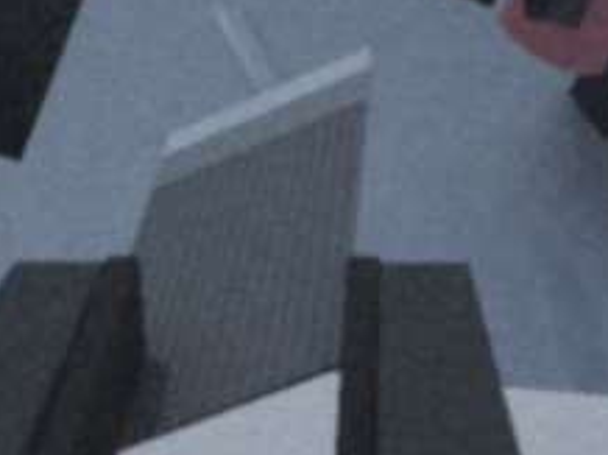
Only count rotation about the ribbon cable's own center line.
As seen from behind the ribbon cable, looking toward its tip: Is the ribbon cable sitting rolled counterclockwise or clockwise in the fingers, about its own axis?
counterclockwise
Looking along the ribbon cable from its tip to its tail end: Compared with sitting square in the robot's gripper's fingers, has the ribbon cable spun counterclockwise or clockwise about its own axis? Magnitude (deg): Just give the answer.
clockwise, 26.7 deg
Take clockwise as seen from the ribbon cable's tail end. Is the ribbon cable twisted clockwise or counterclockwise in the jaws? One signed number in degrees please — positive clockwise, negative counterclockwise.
-26.7
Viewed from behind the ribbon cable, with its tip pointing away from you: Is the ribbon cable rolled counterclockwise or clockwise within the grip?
counterclockwise
